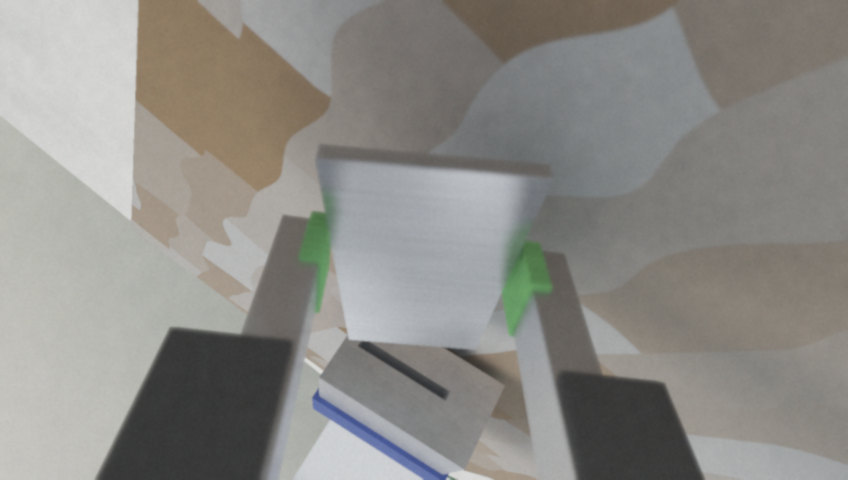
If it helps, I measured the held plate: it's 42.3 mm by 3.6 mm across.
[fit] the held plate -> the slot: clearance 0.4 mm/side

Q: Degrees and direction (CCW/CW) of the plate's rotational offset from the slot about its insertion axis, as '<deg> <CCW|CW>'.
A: 25.5 CCW
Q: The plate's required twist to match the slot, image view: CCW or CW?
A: CW
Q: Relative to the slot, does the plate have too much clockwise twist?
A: No.
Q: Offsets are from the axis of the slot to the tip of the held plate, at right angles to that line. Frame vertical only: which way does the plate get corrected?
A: Toward the top
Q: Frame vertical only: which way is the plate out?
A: Toward the bottom
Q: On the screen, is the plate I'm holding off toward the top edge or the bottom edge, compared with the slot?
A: bottom
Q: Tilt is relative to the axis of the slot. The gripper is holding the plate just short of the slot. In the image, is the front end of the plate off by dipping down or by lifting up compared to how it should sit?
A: down
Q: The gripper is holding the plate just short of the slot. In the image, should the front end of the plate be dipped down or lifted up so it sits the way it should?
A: up
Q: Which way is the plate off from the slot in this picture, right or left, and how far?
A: Left, 3.7 mm
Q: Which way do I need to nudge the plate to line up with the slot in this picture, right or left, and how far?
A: Right, 3.7 mm
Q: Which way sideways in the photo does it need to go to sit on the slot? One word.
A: right
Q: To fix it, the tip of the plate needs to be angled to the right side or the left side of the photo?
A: It needs to be angled to the left side.
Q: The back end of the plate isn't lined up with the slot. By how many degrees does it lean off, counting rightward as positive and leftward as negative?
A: -6.4°
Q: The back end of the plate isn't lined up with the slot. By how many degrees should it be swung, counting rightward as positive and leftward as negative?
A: +6.4°
